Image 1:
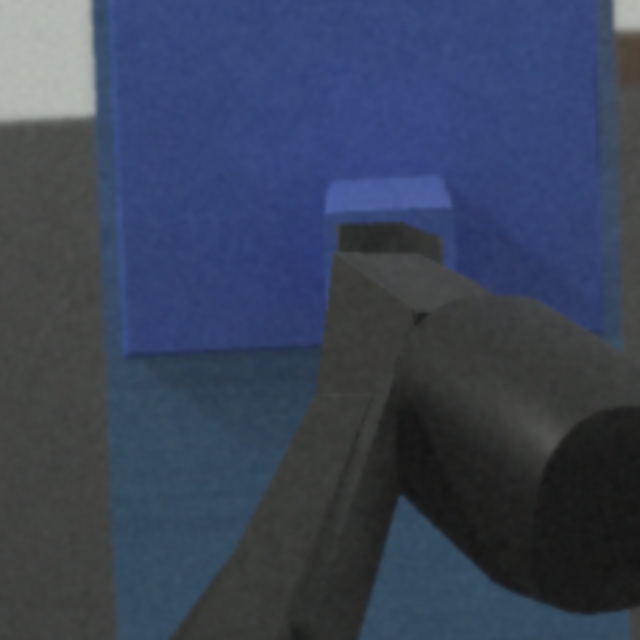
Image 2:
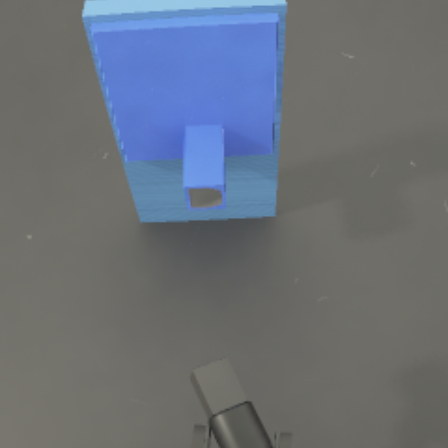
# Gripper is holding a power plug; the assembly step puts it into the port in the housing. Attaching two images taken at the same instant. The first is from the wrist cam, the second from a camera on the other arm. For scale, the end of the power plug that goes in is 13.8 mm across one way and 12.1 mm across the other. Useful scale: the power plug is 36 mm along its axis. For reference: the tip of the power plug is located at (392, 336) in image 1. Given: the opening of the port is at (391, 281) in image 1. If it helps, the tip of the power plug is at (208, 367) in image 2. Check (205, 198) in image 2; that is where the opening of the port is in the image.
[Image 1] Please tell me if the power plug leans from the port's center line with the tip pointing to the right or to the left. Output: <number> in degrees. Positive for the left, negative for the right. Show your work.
Tip at (392, 336)
30 mm back along its center line: (571, 472)
If it were straight, that would be at (397, 438)
The difference has a component of 175.4 px to the right
At about 15.61 px/mm, that's 175.4 / 15.61 = 11.2 mm
Its back end leans asin(11.2 / 30) = 22° that way, so its tip points to the left
=> +22
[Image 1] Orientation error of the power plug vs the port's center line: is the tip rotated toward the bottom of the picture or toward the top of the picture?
up
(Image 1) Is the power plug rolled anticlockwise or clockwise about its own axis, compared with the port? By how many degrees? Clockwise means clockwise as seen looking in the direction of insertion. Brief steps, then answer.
Across its tip, its midline runs from (381, 420) to (403, 252)
Matched to the port, that would run from (393, 418) to (392, 253)
So it's rolled about 8° clockwise
=> clockwise, 8°
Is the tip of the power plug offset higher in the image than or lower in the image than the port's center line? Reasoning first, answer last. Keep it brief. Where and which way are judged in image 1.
Tip at (392, 336), port at (391, 281)
Gap along the axis ≈ 70.0 mm
Pushed straight in, it lands at (386, 210)
Its miss has a component of 71.1 px toward the top of the picture
Scale that way ≈ 8.33 px/mm
Offset = 71.1 / 8.33 = 8.5 mm
=> higher
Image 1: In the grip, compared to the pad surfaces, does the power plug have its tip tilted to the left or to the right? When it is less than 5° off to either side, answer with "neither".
left
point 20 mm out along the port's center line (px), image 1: (393, 315)
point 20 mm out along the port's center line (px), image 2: (206, 243)
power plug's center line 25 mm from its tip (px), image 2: (241, 436)
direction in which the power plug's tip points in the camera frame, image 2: [-0.42, -0.77, 0.47]
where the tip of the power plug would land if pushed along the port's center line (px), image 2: (203, 186)
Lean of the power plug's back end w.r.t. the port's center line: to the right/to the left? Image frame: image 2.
right
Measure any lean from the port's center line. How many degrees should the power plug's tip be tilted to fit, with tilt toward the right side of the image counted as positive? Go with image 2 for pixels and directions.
22°
